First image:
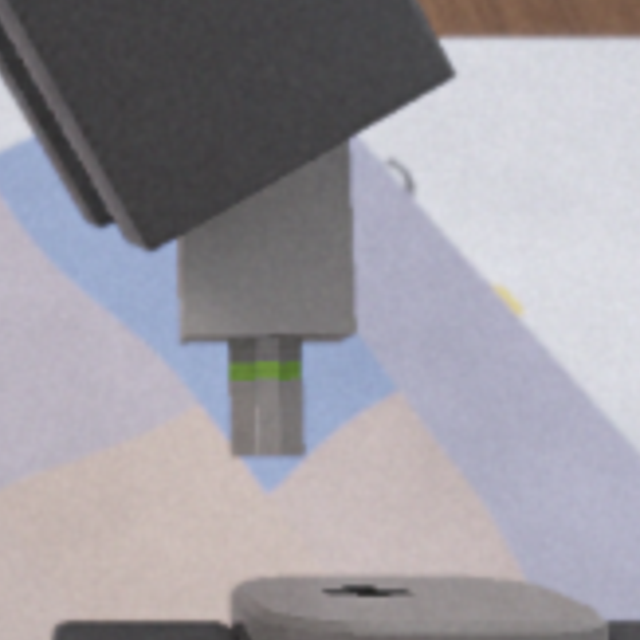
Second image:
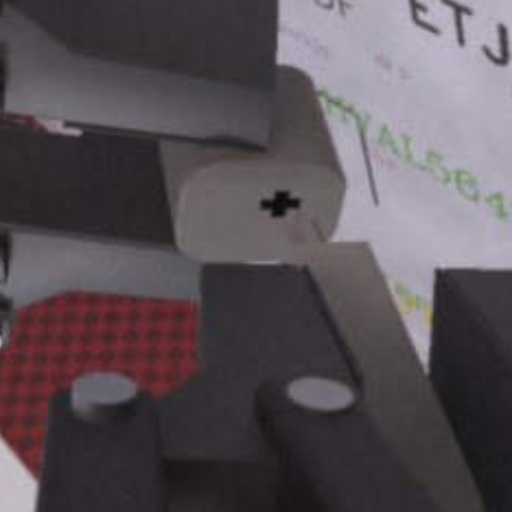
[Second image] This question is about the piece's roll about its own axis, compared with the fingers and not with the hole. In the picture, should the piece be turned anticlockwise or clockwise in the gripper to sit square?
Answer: anticlockwise

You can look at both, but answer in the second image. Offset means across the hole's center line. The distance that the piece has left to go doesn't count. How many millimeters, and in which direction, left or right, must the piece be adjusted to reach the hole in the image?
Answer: 1 mm, left

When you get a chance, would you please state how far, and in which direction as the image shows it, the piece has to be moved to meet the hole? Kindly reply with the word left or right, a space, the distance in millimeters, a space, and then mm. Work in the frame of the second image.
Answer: left 1 mm

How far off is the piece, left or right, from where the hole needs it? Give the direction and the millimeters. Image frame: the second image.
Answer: 1 mm right

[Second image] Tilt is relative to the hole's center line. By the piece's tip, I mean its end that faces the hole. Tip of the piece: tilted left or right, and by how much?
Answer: Left by 5°

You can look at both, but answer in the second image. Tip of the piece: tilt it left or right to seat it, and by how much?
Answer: Right by 5°

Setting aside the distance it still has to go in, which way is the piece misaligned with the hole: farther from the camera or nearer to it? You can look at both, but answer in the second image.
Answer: Nearer

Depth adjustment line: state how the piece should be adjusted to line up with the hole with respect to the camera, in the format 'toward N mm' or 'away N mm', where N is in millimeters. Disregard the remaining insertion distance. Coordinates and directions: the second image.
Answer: away 5 mm

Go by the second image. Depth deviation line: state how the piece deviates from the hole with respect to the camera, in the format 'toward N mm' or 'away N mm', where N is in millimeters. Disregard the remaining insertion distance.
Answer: toward 5 mm

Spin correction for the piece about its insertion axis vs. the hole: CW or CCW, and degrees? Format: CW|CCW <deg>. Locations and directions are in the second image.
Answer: CCW 6

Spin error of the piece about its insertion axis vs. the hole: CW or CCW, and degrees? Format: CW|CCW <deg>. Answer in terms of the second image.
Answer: CW 6
